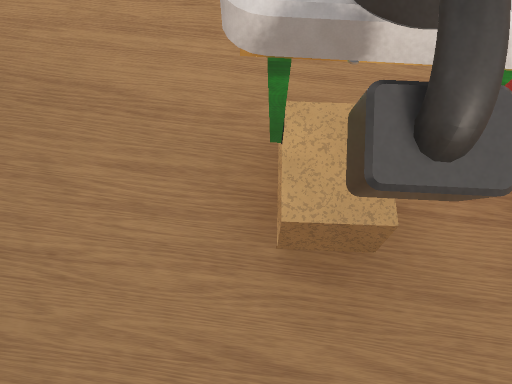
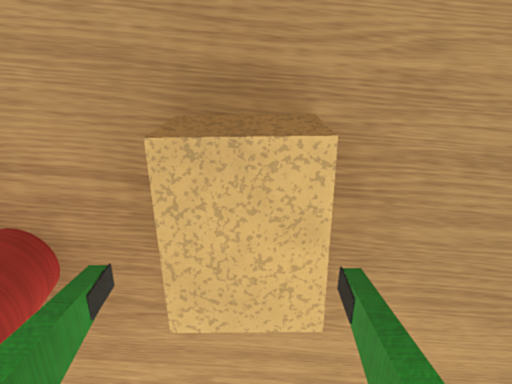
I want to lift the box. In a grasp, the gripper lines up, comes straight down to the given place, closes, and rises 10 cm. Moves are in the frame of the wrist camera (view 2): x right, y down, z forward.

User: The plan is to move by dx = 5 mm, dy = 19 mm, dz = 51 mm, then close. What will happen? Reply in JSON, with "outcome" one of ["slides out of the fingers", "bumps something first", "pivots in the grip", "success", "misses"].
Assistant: {"outcome": "success"}

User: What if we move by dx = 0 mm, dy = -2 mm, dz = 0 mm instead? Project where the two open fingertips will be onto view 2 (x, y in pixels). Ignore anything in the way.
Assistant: (113, 270) and (338, 273)

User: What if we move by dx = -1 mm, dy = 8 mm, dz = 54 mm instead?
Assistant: (155, 265) and (312, 267)

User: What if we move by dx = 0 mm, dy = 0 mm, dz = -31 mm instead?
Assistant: (65, 302) and (365, 305)

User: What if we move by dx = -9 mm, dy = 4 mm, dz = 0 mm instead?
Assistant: (87, 285) and (312, 288)

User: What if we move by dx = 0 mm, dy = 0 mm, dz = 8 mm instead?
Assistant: (121, 269) and (333, 272)

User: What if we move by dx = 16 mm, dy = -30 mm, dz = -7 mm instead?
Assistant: (151, 193) and (390, 196)

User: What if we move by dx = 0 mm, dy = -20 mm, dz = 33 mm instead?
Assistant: (143, 214) and (320, 217)
